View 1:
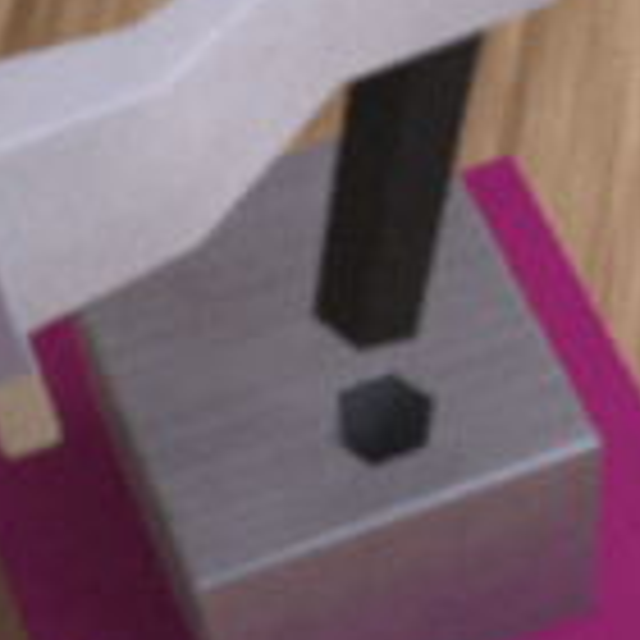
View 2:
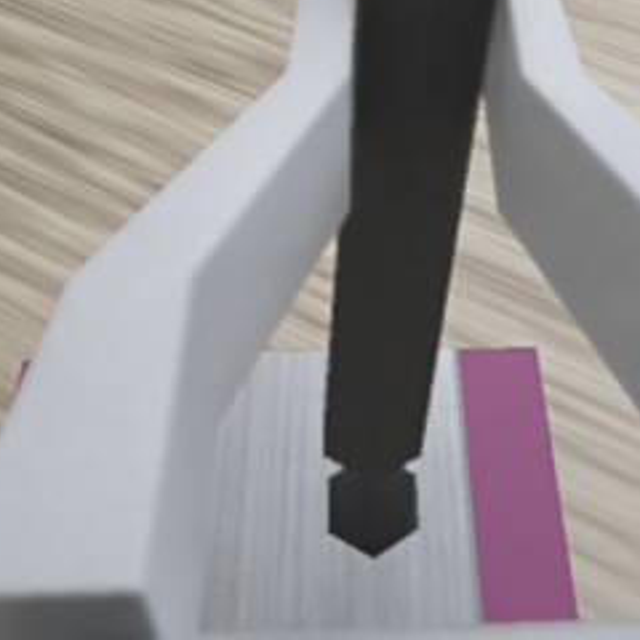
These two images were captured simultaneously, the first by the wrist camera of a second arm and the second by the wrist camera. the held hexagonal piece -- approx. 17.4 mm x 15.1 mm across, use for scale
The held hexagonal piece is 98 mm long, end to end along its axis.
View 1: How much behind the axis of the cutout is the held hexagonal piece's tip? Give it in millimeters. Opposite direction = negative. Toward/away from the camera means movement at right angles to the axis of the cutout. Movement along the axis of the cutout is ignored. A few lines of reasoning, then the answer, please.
View 1: tip at (367, 309), cutout at (380, 417)
View 2: tip at (371, 435), cutout at (372, 502)
Let g be the gap along the axis, d the offset away from view 1's camera, and s the offset to the right in view 1
s ≈ -0.1 mm
In view 1 it looks 15.4 mm out along the axis: 0.58 g + 0.82 d = 15.4
In view 2 it looks -0.8 mm across the axis (right is positive): -0.98 d + 0.2 s = -0.8
Solving: g = 25.4 mm, d = 0.8 mm
Final answer: 0.8
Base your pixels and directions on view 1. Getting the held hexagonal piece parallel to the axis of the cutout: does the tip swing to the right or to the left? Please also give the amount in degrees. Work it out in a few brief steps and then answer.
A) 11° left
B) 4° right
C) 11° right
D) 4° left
Tip at (367, 309)
30 mm back along its center line: (394, 164)
If it were straight, that would be at (351, 165)
The difference has a component of 43.2 px to the right
At about 7.66 px/mm, that's 43.2 / 7.66 = 5.6 mm
Its top leans asin(5.6 / 30) = 11° that way, so its tip points to the left
Final answer: C
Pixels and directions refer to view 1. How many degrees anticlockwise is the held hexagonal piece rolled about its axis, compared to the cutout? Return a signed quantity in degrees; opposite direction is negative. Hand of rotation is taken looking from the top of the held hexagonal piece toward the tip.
-1
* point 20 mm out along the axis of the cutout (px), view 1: (371, 337)
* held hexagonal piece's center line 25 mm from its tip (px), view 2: (384, 325)
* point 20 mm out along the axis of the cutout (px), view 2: (375, 451)
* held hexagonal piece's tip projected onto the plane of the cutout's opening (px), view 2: (367, 501)
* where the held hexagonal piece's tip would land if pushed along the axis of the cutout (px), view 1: (379, 413)
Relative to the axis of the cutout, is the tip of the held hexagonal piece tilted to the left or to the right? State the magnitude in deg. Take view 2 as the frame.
2° left
